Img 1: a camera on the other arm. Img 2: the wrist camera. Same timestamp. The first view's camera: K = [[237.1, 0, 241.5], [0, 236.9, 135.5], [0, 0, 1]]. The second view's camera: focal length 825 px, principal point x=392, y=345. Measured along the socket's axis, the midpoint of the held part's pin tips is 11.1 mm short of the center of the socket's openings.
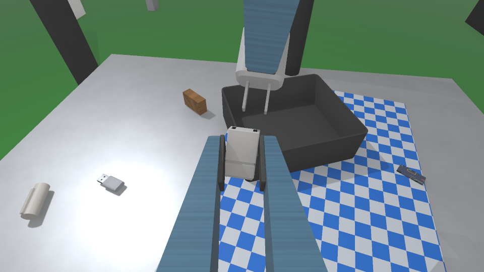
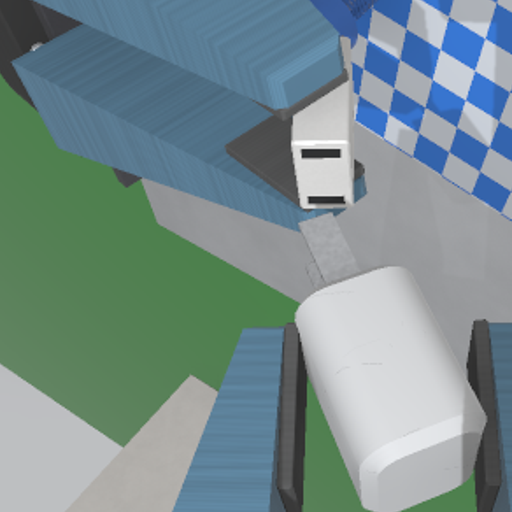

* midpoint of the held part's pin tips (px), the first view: x=254, y=111
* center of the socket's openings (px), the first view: x=244, y=129
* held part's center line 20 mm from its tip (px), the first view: x=259, y=79
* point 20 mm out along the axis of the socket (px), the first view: x=248, y=95
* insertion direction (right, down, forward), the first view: [-0.11, 0.97, 0.20]
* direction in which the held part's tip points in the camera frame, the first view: [-0.16, 0.97, -0.17]
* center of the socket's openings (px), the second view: x=323, y=177
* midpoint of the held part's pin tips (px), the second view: x=317, y=240
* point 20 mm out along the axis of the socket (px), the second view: x=321, y=264
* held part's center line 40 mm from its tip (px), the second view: x=403, y=423
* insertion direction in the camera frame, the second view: [-0.02, -0.86, 0.51]
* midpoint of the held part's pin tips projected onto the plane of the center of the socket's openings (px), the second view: x=319, y=194
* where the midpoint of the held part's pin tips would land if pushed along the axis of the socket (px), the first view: x=252, y=130

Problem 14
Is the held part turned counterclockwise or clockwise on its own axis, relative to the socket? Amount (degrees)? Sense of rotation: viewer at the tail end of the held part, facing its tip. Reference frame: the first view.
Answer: 0°

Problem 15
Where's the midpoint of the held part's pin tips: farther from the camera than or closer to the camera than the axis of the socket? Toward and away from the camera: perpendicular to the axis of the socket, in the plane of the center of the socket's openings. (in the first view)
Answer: closer

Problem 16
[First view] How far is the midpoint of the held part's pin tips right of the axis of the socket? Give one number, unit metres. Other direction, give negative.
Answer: 0.0044

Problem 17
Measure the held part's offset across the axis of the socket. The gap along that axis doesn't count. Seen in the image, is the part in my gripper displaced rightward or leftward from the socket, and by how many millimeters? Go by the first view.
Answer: Rightward, 4.4 mm

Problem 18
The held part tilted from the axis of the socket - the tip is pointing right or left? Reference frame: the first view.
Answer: left

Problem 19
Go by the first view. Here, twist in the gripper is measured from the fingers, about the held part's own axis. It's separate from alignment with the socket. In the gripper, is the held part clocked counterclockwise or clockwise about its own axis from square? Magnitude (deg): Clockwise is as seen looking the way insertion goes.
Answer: 0°

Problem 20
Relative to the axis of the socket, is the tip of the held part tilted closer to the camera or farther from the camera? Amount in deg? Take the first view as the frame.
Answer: closer, 22°

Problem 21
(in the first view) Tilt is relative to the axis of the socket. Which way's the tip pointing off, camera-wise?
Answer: Toward the camera.
